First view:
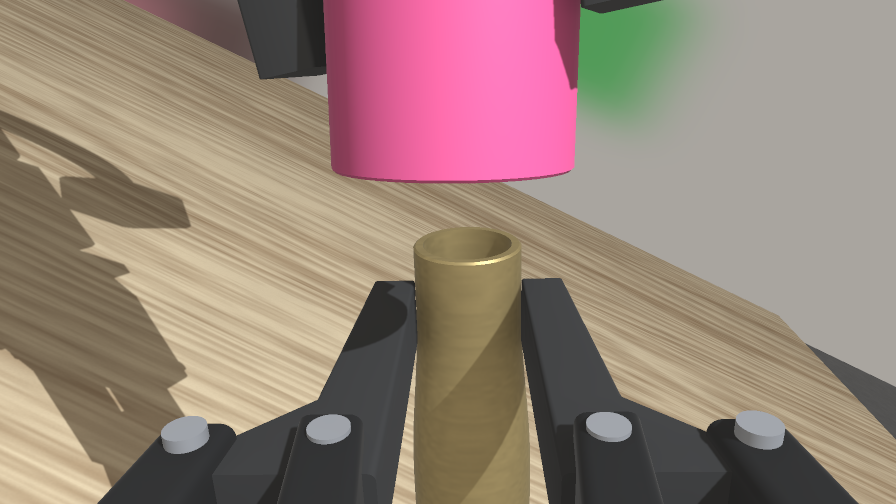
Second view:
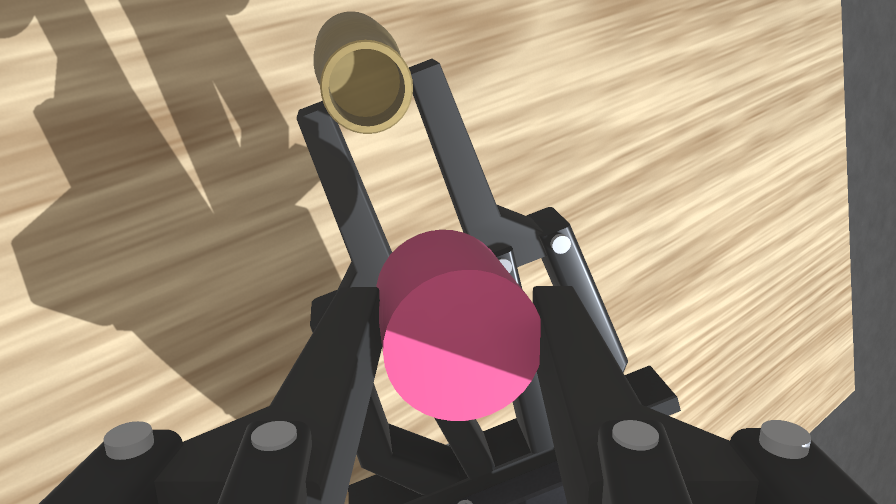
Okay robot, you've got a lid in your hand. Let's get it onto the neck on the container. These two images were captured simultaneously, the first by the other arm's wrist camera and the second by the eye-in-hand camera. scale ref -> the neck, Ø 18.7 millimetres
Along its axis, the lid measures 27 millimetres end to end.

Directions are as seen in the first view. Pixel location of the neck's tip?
(467, 243)
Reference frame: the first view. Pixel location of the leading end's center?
(452, 168)
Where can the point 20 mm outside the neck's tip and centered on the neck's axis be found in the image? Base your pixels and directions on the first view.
(464, 126)
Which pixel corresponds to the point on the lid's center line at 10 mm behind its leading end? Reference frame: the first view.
(452, 70)
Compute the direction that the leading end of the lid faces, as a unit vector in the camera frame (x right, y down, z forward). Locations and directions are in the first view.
[0.01, 0.97, 0.24]
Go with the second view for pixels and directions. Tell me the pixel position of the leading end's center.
(441, 292)
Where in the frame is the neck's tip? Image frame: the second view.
(367, 88)
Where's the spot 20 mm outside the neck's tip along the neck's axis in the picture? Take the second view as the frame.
(373, 105)
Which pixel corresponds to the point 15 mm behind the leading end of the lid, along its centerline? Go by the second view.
(453, 320)
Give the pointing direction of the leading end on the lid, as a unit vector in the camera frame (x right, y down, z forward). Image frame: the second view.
[-0.15, -0.27, 0.95]
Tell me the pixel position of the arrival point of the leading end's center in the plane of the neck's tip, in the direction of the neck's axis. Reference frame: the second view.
(425, 249)
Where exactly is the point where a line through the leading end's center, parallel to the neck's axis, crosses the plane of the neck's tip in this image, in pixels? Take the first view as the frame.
(457, 352)
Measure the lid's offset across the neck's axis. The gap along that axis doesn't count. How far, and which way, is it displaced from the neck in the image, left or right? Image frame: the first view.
1.7 mm left
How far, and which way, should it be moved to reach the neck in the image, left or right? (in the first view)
1.7 mm right
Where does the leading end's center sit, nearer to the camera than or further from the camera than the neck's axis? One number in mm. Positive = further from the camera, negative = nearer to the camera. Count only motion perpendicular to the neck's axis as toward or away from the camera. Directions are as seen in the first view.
-37.7
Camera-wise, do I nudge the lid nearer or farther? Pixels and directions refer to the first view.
farther
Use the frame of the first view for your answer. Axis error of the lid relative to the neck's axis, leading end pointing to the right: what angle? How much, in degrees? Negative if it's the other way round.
-1.3
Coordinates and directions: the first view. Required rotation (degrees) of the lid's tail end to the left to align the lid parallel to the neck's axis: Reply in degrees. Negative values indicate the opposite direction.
1.3
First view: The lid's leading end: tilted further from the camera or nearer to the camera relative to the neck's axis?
nearer
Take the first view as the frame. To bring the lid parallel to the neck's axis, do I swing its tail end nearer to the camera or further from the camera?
nearer
